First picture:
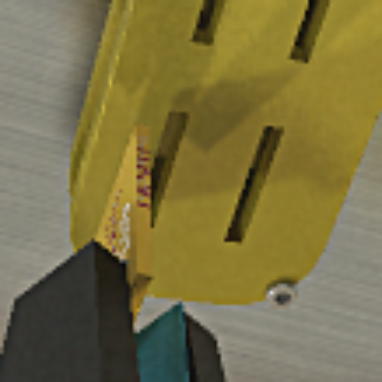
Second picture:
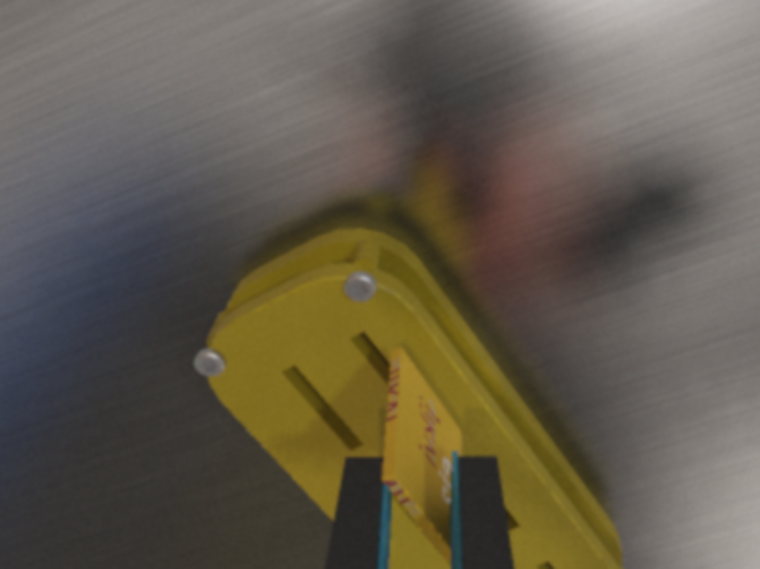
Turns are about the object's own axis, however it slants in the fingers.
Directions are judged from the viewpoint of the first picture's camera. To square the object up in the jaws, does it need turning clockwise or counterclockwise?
Clockwise
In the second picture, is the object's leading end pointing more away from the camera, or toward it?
Away
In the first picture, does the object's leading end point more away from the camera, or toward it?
Away
